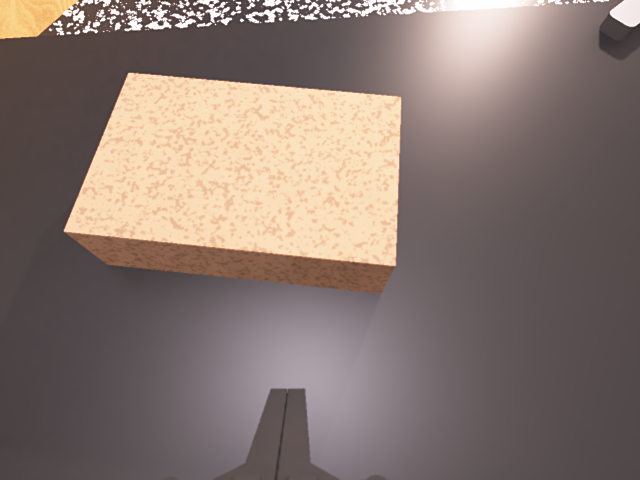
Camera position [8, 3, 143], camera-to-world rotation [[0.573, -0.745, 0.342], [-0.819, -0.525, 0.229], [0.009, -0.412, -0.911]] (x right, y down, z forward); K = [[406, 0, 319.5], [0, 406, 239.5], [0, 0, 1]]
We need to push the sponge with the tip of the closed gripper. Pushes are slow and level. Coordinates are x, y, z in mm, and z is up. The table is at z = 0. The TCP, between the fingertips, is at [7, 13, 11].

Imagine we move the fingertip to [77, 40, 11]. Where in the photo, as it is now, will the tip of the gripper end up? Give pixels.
[342, 196]

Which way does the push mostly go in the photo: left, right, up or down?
up

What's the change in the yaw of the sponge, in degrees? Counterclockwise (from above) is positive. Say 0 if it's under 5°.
29
